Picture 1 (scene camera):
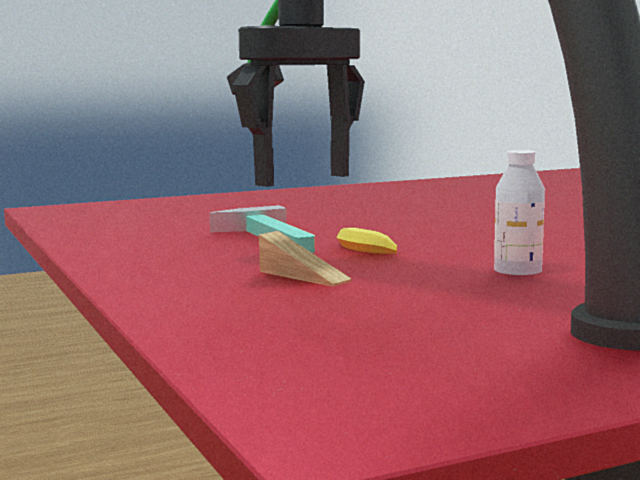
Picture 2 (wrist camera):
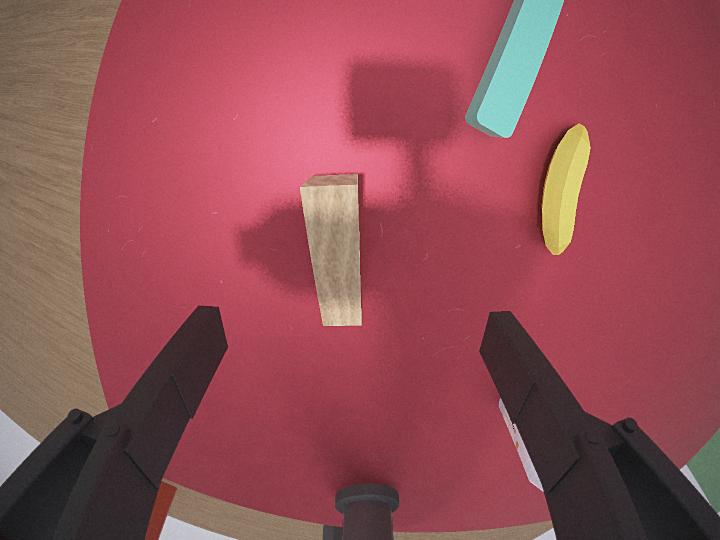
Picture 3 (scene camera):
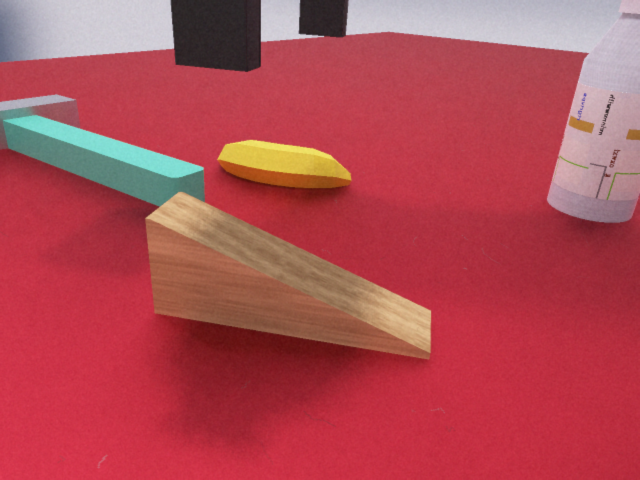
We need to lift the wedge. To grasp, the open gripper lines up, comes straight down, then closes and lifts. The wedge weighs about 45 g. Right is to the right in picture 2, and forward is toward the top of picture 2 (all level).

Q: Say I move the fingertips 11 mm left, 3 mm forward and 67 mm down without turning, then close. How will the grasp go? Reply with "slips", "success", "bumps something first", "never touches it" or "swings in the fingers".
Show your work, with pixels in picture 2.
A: Open fingertips: (247, 256) and (427, 259)
Their height above the table: 37 mm
Way in: clear.
Between the pads: nothing. They close 5 mm short of it.
Answer: never touches it
